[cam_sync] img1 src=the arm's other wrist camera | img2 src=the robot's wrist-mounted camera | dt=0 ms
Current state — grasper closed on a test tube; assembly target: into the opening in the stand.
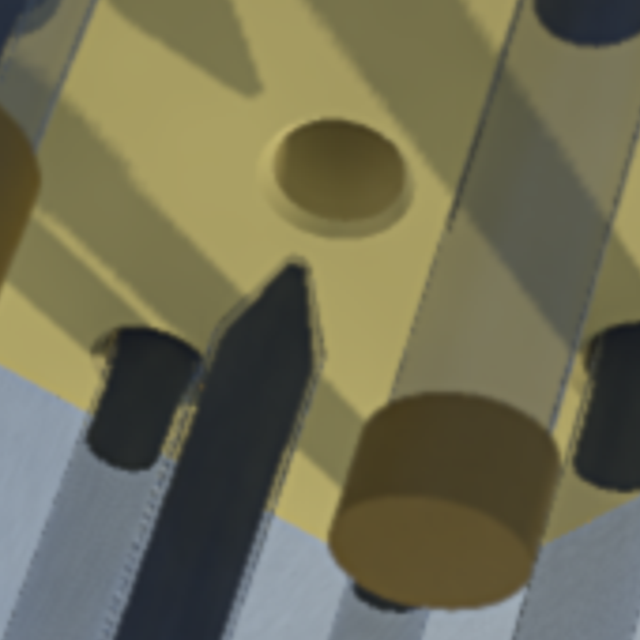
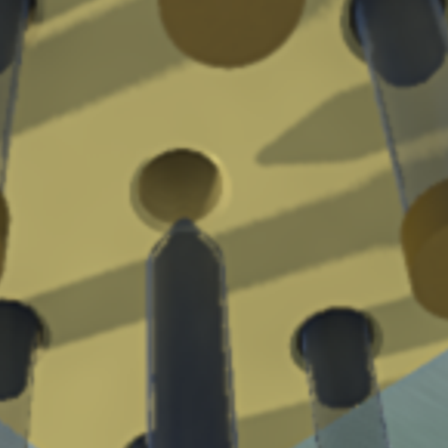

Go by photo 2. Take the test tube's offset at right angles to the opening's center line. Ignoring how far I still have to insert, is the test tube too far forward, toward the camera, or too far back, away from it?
It's too far forward.

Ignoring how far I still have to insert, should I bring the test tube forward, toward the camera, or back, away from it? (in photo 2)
I should bring it back.

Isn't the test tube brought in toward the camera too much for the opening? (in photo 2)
Yes
